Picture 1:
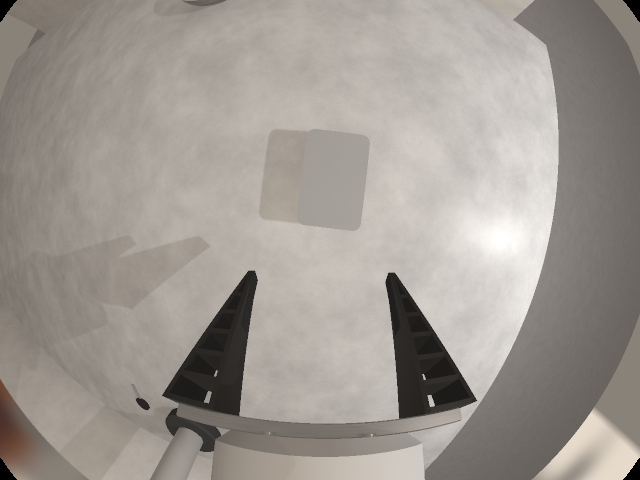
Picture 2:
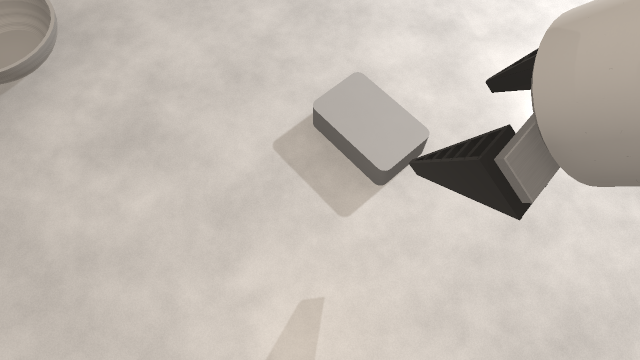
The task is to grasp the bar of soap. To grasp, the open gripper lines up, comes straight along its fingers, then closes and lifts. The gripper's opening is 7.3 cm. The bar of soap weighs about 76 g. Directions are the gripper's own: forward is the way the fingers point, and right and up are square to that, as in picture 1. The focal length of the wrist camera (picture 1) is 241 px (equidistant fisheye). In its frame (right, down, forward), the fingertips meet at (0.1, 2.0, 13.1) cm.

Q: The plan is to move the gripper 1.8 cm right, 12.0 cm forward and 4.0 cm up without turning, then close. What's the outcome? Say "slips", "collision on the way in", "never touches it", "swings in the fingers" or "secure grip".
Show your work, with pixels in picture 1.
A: Open fingertips: (301, 134) and (385, 137)
Their height above the table: 1.2 cm
Way in: clear.
The fingers overlap it by 1.6 cm from their tips.
Width at the pads: 5.1 cm
Once gripped, the pads press on it about 5° from head-on.
Weight: about 76 g
Center of mass: (333, 180)
The pads can hold that.
Answer: secure grip

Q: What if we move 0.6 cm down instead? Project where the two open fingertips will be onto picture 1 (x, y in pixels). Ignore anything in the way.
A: (258, 281) and (384, 283)

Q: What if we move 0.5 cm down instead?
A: (258, 280) and (384, 282)

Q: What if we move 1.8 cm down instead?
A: (261, 294) and (379, 295)

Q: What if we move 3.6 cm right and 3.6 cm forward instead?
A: (321, 233) and (425, 235)
